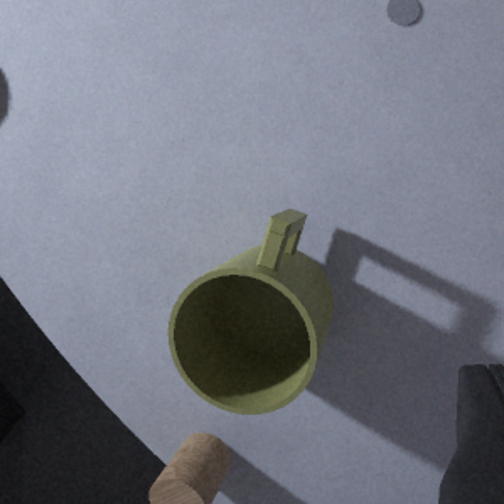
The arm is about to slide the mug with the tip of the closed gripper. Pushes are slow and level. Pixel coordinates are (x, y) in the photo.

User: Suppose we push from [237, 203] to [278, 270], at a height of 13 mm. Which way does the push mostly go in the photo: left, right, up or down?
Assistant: down

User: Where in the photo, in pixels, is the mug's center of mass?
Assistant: [264, 309]

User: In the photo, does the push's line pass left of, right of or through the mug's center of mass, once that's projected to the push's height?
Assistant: Right of it

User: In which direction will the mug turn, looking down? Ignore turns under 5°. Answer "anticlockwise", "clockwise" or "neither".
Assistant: clockwise
